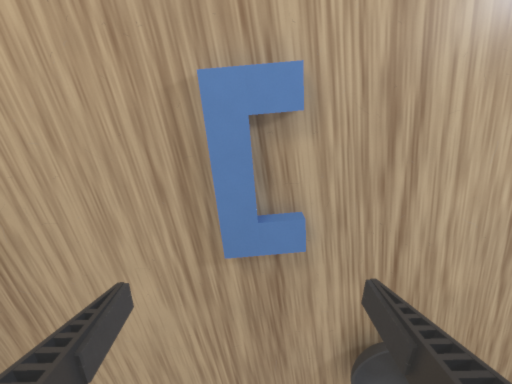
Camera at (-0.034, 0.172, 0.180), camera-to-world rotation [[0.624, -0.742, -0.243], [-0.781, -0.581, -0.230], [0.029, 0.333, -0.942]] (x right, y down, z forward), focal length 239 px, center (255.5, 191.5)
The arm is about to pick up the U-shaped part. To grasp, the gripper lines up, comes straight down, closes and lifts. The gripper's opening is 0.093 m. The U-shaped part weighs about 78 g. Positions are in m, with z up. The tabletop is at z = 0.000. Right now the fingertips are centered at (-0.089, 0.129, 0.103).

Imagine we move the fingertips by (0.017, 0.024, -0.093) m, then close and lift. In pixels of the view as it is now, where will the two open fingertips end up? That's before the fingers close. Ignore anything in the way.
(172, 168) and (300, 168)

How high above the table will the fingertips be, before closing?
0.009 m

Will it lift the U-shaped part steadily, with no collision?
Yes

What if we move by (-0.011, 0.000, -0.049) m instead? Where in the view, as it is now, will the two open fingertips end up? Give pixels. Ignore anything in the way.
(160, 245) and (313, 244)

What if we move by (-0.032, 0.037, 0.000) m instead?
(6, 299) and (243, 296)
